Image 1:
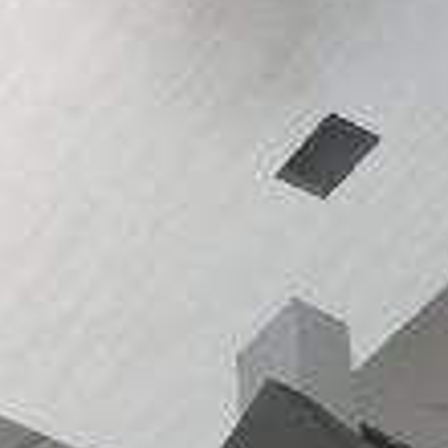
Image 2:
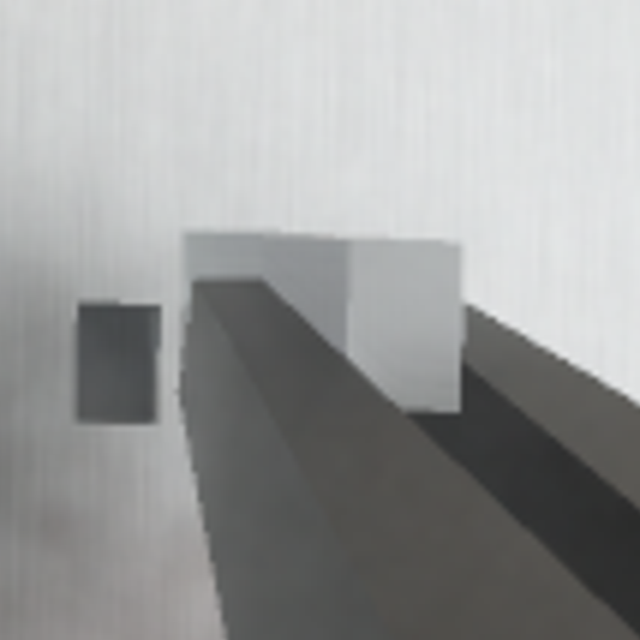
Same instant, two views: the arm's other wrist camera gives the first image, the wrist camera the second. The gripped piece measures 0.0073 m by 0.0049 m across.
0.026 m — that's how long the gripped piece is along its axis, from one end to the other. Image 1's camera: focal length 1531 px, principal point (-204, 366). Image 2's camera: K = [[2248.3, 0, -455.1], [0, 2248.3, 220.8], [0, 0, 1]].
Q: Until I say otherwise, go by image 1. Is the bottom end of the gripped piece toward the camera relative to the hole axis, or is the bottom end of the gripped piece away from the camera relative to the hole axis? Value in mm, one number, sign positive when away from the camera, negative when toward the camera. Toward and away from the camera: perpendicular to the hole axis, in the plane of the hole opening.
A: 2.6
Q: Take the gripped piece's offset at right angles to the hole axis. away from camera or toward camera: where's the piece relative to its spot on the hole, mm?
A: away from camera, 2.6 mm
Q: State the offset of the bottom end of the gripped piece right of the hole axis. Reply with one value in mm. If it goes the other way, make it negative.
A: -5.0
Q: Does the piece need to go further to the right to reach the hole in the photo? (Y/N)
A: Y
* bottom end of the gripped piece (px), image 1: (291, 339)
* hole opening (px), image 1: (327, 157)
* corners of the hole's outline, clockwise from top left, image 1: (330, 111), (383, 137), (324, 201), (273, 176)
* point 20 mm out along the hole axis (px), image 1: (356, 313)
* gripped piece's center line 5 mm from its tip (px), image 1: (294, 383)
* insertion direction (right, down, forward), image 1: [0.14, -0.69, 0.71]
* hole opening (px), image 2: (117, 364)
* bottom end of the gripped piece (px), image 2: (226, 297)
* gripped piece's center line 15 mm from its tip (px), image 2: (320, 312)
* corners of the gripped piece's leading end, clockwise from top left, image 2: (182, 229), (272, 231), (270, 365), (179, 363)
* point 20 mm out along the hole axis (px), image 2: (194, 397)
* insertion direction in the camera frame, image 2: [0.04, -0.02, 1.00]
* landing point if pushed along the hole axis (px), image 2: (148, 279)
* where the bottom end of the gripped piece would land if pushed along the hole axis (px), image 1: (270, 192)
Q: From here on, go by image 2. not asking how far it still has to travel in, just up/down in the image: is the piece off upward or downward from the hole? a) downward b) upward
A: b
